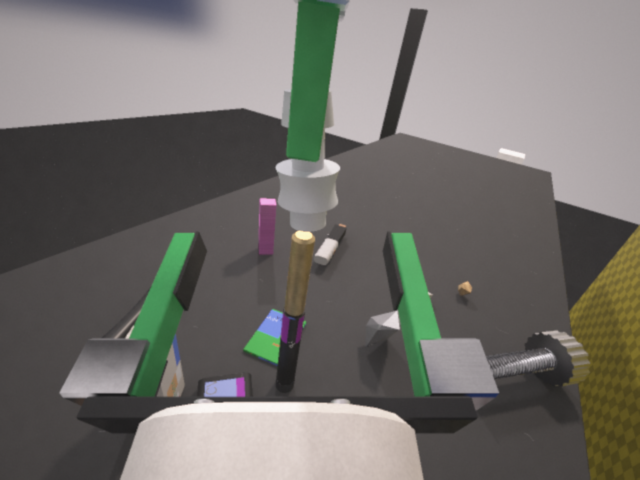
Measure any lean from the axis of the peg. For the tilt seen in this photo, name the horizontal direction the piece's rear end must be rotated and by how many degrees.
Right, 7°
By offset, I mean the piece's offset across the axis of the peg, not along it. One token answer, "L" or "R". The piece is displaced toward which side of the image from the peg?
R
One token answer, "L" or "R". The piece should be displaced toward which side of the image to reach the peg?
L
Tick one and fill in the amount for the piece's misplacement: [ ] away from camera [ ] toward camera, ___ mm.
Toward camera, 5 mm
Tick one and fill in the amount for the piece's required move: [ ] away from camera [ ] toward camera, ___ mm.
Away from camera, 5 mm
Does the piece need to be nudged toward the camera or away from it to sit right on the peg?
Away from it
